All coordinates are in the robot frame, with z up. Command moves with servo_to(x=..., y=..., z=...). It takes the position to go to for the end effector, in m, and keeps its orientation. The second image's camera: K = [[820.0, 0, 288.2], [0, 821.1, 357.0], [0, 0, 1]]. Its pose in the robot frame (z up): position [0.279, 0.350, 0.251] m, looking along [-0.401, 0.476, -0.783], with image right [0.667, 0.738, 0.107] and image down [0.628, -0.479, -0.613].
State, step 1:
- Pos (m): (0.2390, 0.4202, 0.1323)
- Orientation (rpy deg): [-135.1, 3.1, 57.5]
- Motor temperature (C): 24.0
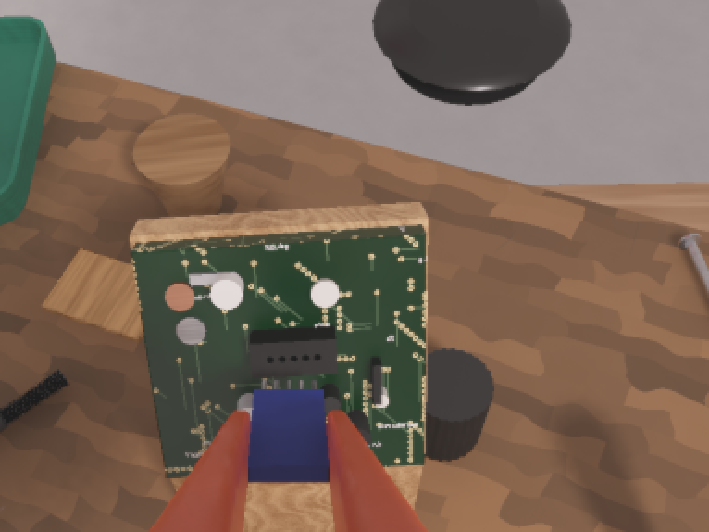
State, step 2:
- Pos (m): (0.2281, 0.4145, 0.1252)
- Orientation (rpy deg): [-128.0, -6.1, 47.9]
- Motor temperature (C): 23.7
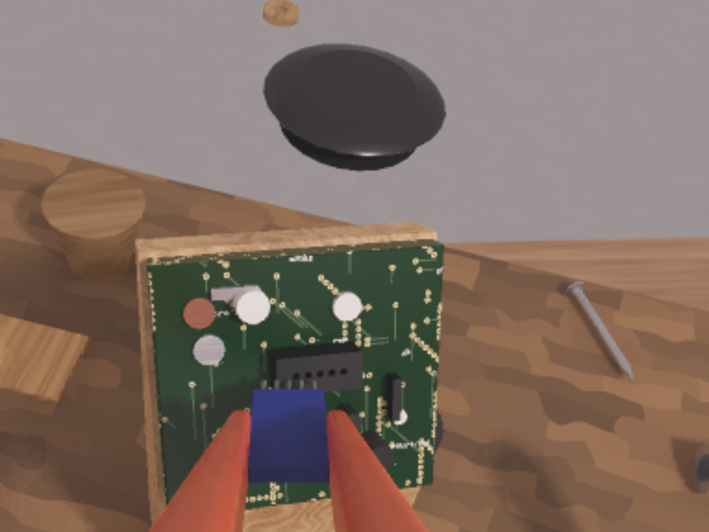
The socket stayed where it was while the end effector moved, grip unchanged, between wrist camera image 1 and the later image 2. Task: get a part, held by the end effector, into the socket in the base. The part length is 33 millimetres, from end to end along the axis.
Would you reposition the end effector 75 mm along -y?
servo_to(x=0.2281, y=0.3395, z=0.1252)
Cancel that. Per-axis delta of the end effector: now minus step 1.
(-0.0109, -0.0057, -0.0071)
